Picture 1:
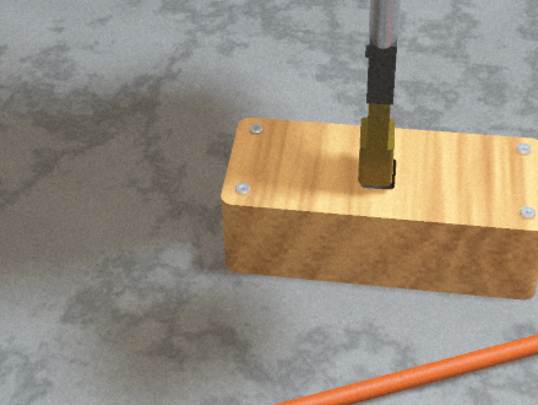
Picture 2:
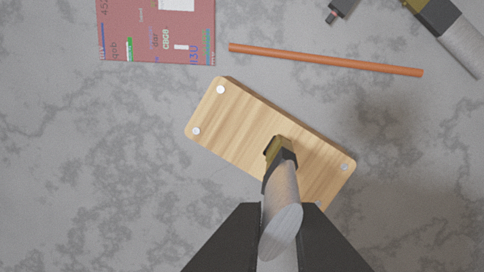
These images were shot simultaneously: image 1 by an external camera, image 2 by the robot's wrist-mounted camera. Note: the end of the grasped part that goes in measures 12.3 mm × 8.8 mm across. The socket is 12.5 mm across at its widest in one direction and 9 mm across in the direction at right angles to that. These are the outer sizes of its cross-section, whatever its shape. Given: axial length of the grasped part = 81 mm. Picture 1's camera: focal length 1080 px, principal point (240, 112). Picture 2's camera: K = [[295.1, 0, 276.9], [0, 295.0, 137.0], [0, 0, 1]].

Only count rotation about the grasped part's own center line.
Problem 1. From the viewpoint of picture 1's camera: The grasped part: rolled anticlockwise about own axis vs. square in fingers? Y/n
no

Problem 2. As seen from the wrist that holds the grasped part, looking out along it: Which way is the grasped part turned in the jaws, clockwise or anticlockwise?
clockwise

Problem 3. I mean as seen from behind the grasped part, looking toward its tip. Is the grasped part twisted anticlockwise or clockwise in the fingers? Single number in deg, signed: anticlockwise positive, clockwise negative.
-30.3
